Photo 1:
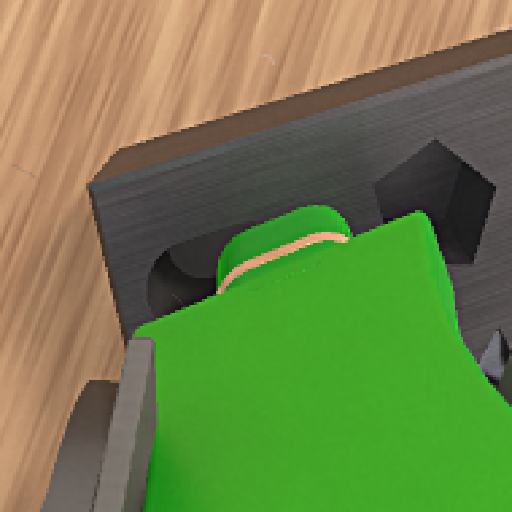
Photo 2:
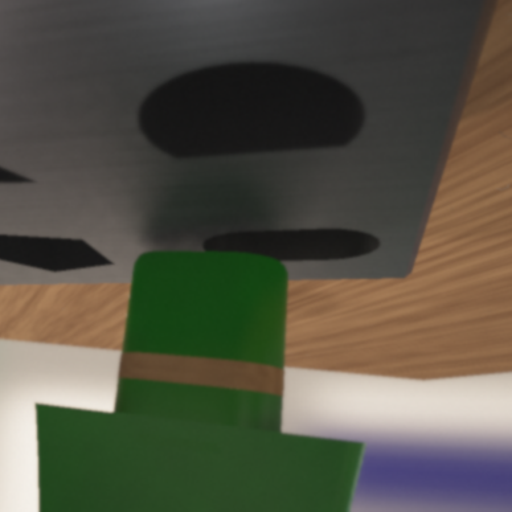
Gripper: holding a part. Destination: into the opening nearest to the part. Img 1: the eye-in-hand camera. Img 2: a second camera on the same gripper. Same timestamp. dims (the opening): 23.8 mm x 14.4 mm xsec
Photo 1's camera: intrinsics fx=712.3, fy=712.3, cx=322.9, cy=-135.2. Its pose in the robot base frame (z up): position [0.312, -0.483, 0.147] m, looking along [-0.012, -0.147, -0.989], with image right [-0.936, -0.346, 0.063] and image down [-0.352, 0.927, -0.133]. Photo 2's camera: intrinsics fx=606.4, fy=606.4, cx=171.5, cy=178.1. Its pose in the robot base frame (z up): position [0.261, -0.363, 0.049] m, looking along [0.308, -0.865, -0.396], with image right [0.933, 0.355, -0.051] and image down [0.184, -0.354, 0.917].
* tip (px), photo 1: (285, 256)
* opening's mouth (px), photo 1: (220, 278)
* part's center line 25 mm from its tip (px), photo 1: (300, 331)
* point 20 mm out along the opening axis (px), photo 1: (208, 344)
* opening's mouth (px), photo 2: (288, 246)
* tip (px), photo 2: (210, 263)
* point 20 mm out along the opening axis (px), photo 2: (292, 402)
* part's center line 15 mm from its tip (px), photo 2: (199, 374)
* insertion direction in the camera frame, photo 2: [0.05, -0.92, 0.40]
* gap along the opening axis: 1.8 mm
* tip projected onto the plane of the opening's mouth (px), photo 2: (210, 250)
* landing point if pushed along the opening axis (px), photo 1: (285, 251)

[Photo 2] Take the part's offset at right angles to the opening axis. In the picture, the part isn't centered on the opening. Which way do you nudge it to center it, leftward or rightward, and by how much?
Rightward, 10.8 mm

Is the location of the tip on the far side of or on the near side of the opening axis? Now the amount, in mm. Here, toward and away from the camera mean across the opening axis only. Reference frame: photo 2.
2.4 mm to the far side

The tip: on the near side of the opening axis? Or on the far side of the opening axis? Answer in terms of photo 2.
far side

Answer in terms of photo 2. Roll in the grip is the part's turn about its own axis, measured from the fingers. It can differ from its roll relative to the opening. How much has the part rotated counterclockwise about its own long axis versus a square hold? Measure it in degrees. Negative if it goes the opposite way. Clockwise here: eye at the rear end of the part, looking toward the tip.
23

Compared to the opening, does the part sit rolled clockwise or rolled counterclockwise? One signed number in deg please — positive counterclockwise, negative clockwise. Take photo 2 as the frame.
3

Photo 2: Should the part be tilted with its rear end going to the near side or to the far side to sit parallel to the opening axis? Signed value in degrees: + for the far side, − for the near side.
-1

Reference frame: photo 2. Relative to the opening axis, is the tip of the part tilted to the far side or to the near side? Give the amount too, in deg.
1° to the near side

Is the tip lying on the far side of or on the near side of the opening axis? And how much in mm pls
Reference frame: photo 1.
4.5 mm to the near side

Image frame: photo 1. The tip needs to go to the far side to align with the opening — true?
yes

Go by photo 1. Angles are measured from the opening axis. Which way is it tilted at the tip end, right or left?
left

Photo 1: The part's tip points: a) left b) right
a
